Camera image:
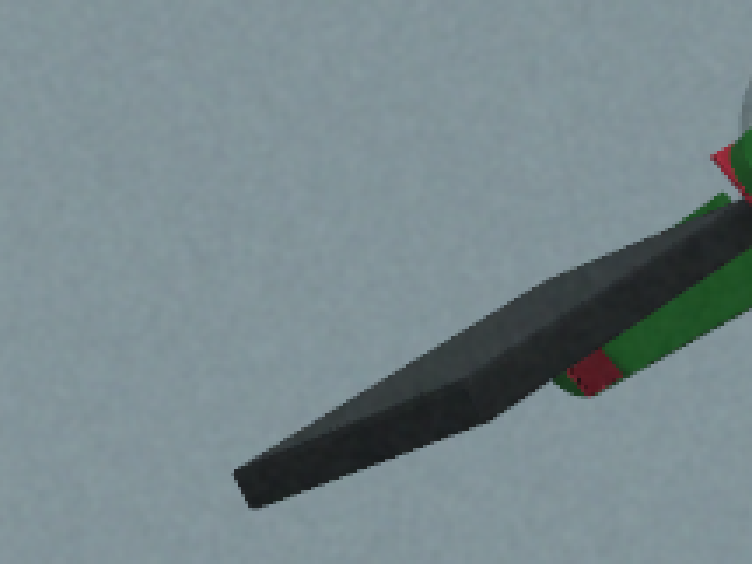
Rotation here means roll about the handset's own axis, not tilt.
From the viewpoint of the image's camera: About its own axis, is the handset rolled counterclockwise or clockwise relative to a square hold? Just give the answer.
clockwise
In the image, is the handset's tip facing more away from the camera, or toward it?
toward
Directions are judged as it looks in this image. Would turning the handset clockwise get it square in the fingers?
no
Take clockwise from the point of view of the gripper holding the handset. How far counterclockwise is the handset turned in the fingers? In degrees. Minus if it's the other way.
17
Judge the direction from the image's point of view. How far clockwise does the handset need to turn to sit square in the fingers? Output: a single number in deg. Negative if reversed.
-17
